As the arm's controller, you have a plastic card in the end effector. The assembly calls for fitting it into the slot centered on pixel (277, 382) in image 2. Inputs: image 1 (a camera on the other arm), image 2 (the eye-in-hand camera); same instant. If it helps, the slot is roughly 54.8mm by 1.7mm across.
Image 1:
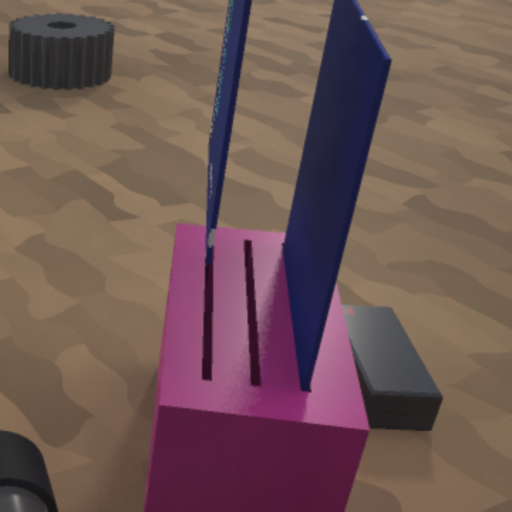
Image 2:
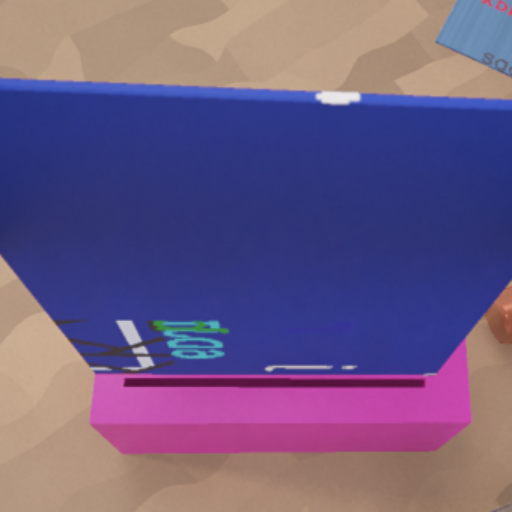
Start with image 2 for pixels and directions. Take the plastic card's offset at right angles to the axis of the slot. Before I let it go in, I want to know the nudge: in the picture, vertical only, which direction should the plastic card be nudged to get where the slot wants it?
Up
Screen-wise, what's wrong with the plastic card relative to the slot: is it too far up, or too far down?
It's too far down on the screen.
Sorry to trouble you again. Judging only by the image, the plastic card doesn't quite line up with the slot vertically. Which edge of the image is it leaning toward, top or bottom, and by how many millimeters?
Bottom, 2.6 mm
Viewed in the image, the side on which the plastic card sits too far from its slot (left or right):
Left
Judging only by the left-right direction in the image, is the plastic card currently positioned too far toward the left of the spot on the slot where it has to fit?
Yes
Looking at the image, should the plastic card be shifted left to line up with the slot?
No
